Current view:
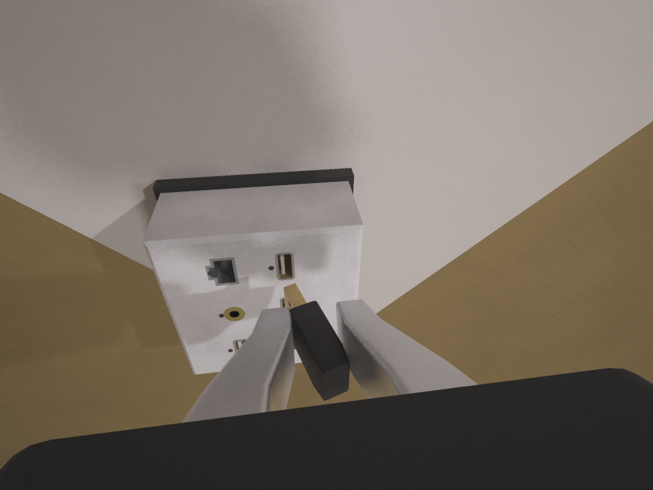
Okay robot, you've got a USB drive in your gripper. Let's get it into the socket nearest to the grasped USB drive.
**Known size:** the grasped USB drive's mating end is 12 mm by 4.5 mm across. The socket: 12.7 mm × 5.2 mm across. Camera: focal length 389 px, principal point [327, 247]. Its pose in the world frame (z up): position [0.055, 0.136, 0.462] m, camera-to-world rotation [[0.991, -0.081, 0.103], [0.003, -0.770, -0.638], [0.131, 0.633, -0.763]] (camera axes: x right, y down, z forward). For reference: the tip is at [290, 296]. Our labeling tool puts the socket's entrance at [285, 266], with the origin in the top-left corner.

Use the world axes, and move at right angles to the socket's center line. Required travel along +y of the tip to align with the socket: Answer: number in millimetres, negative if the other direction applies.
-3

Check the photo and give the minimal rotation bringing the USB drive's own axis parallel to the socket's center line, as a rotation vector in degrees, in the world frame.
[0, -17, 0]

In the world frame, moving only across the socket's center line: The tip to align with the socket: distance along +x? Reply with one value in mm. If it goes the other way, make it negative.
-1

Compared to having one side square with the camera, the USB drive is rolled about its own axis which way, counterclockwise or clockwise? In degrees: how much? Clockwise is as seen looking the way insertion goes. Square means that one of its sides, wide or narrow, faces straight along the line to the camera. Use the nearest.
Clockwise, 15°

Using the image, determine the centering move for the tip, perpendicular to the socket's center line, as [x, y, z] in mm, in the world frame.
[-1.2, -3.0, 0.0]

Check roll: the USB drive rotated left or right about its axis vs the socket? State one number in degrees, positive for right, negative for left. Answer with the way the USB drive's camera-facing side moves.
0

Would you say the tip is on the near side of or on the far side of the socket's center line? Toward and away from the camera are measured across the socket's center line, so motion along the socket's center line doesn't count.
Near side

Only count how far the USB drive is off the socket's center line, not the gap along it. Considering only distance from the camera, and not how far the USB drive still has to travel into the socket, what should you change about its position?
Move it farther from the camera

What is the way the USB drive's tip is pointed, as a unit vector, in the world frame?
[-0.30, 0.00, -0.95]

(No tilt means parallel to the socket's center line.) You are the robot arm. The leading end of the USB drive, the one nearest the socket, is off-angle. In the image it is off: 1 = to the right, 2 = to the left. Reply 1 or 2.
2

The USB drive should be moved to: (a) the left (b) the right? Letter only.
a
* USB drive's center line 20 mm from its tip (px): [313, 338]
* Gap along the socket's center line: 19 mm
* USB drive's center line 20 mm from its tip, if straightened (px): [294, 343]
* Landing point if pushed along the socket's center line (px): [287, 260]
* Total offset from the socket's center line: 3 mm
